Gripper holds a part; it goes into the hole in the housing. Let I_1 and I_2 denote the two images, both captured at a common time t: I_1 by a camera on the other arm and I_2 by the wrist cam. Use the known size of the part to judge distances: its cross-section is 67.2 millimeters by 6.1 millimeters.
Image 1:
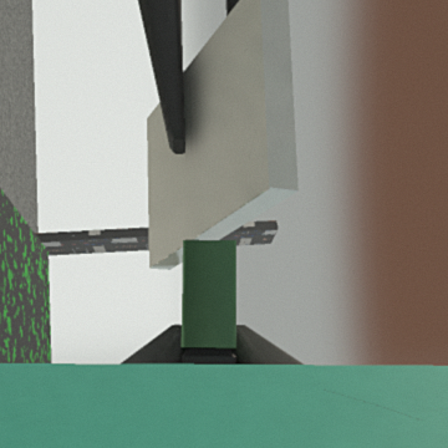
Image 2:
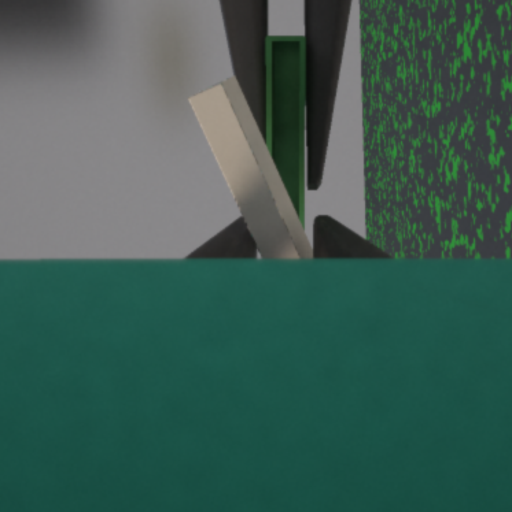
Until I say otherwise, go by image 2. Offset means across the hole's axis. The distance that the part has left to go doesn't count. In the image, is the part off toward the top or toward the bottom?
Bottom
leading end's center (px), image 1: (210, 237)

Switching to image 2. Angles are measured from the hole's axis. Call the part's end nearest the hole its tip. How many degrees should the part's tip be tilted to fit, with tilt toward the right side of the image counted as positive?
2.3°

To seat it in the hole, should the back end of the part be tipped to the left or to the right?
left
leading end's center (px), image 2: (284, 220)
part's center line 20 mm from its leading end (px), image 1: (207, 152)
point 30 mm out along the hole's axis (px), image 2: (281, 212)
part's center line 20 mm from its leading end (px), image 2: (286, 241)
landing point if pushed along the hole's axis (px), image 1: (209, 288)
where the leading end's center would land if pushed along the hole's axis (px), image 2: (286, 210)

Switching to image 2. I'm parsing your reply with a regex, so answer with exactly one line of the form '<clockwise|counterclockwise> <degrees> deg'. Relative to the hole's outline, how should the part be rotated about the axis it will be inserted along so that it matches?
clockwise 23.9 deg

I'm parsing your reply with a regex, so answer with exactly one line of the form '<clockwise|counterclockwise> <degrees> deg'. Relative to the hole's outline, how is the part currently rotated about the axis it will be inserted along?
counterclockwise 23.9 deg
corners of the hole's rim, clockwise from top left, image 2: (271, 41), (299, 41), (298, 324), (271, 324)
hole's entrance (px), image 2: (285, 187)

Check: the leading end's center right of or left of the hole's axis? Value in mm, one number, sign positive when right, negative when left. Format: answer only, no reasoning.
+0.2
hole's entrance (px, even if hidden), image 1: (210, 283)

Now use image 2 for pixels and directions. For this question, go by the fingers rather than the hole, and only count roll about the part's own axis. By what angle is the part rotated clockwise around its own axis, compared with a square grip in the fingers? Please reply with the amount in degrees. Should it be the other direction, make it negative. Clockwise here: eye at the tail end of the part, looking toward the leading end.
-23.9
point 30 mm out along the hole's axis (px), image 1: (211, 150)
